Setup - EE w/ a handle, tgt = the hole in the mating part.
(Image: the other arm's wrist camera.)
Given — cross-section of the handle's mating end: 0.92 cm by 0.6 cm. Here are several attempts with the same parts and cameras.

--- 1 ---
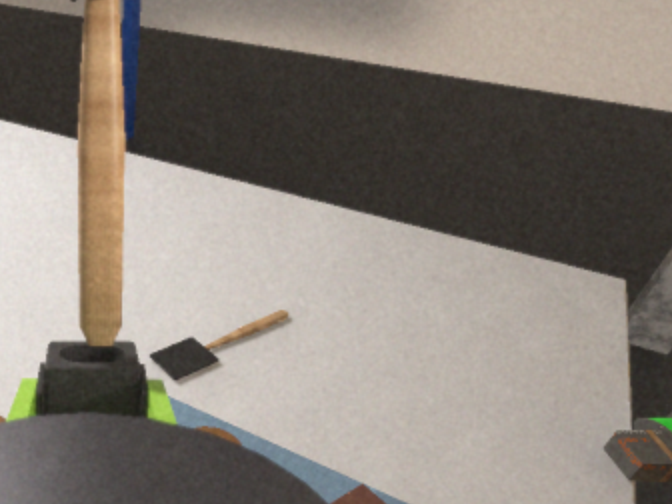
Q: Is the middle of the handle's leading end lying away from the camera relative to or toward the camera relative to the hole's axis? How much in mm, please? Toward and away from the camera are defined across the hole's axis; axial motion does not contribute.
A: toward, 1.9 mm
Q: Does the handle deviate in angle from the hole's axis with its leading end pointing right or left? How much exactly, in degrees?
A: 0°
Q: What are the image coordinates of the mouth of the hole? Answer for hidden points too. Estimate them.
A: [92, 353]
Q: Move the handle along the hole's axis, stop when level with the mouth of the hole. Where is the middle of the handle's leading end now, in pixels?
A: [100, 356]

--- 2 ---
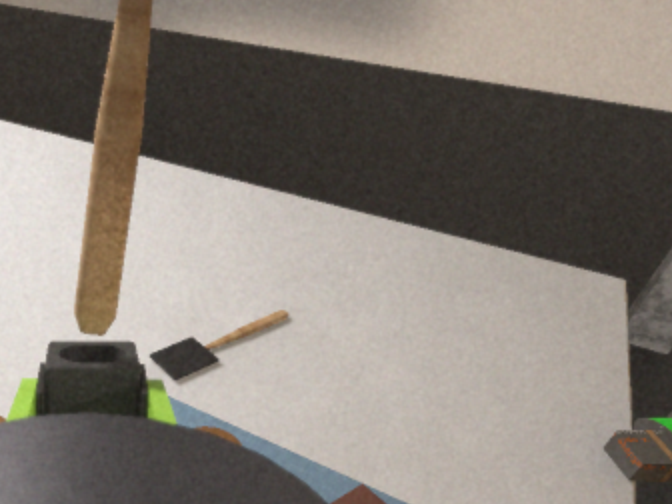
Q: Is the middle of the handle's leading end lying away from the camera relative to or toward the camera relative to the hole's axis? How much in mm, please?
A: toward, 1.6 mm
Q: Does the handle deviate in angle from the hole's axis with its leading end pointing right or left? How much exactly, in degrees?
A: left, 7°
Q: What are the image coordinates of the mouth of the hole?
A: [92, 353]
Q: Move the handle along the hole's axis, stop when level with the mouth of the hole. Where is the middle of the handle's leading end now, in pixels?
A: [92, 355]

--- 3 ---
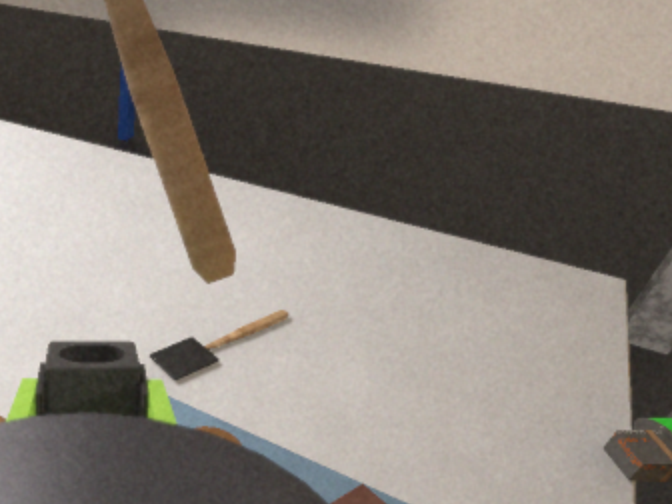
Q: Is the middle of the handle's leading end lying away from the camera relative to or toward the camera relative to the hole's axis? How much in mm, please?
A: toward, 4.5 mm
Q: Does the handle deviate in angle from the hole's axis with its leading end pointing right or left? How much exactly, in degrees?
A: right, 22°
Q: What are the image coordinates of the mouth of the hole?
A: [92, 353]
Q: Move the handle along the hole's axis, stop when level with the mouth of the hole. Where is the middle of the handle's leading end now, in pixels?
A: [213, 365]

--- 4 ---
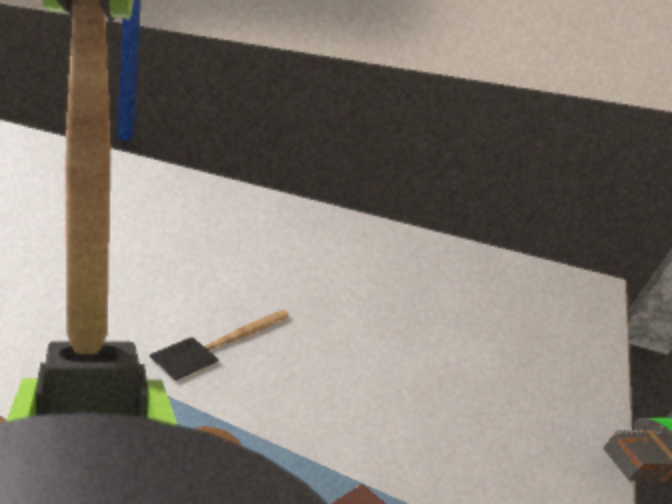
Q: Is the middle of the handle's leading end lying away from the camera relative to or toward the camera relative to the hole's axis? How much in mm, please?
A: away, 1.2 mm
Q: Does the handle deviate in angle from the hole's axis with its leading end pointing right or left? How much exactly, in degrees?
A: 0°
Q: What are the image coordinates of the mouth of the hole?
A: [92, 353]
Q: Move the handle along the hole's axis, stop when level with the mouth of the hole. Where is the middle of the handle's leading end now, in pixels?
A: [86, 351]

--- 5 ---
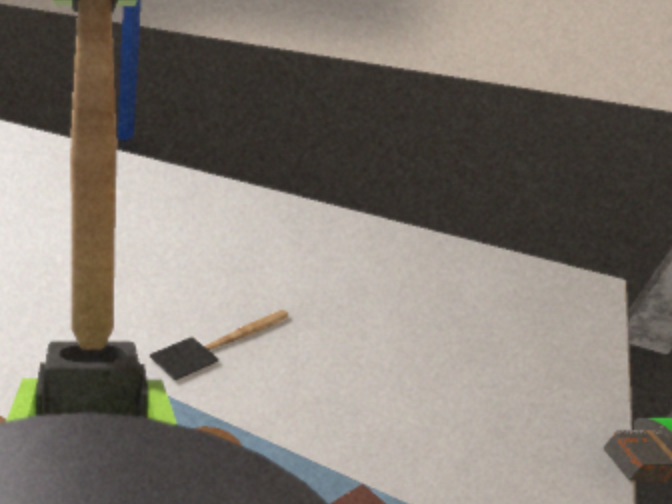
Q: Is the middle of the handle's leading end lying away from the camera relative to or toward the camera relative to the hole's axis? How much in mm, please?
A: 0.0 mm
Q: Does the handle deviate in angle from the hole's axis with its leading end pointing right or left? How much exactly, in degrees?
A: 0°
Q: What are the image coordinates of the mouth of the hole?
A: [92, 353]
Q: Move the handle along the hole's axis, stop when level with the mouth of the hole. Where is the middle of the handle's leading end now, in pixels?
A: [92, 353]

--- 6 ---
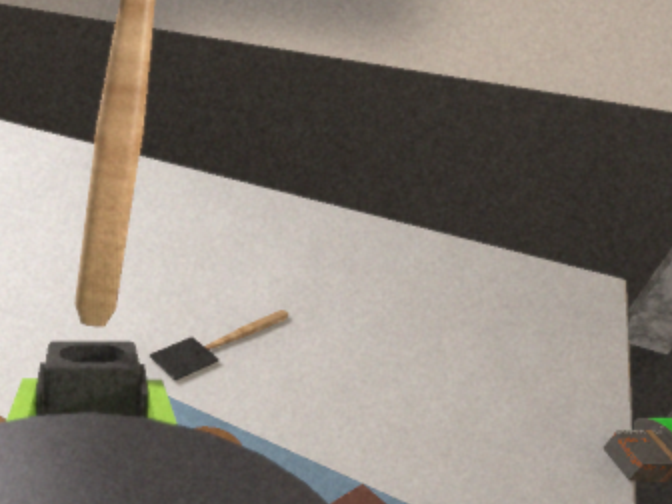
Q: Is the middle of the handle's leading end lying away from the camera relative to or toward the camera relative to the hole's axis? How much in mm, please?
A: away, 1.8 mm
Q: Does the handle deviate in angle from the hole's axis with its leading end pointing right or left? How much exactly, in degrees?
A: left, 7°
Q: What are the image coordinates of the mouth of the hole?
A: [92, 353]
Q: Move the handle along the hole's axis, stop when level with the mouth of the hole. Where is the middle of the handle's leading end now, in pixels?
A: [92, 350]

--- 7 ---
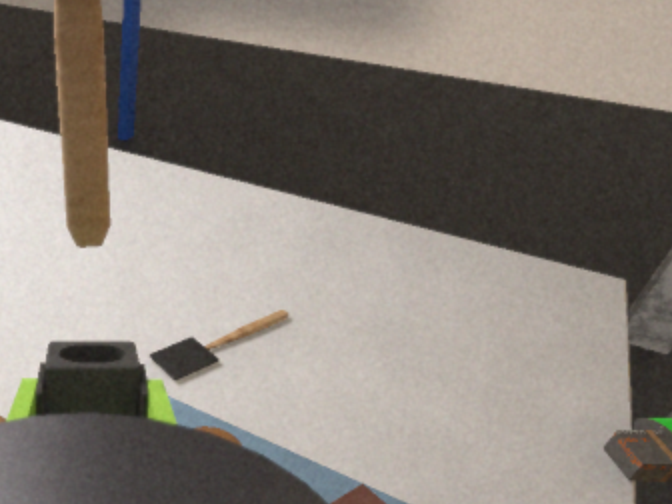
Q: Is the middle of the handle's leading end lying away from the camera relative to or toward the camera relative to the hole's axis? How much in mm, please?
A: away, 1.5 mm
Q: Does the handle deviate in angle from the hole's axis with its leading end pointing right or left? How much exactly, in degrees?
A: right, 3°
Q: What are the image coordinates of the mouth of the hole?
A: [92, 353]
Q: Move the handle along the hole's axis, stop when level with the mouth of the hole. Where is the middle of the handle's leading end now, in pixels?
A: [89, 351]

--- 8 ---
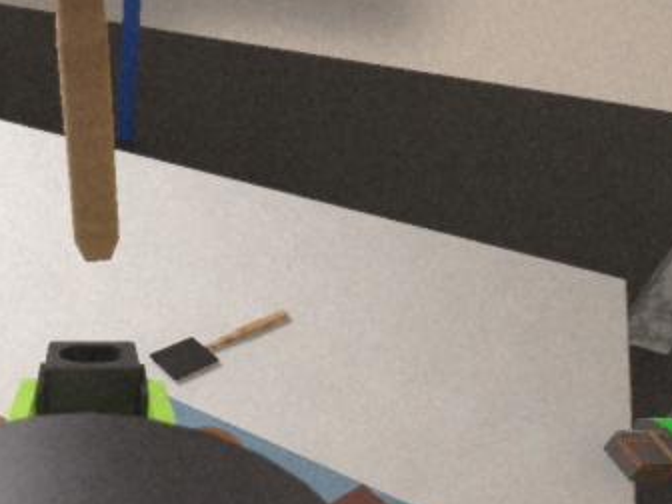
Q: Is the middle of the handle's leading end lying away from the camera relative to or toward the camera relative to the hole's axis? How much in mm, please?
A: toward, 4.1 mm
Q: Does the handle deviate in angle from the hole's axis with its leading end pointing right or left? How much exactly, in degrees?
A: right, 5°
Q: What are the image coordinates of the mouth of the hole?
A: [92, 353]
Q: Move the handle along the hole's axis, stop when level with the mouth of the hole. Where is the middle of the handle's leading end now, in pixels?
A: [97, 360]
